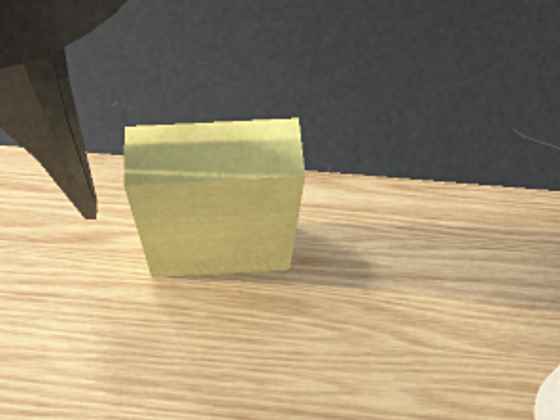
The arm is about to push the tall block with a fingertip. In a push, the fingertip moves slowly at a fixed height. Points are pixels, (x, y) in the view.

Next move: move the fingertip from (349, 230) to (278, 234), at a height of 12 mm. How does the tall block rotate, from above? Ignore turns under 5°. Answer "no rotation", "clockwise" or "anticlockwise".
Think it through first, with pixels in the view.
In the view, it goes mostly left.
The center of mass is at (216, 206). Projected to the push's height, it's at (218, 237).
The push's line passes through the center of mass.
Pushing left, through the center of mass, slides it with almost no turn.
Answer: no rotation
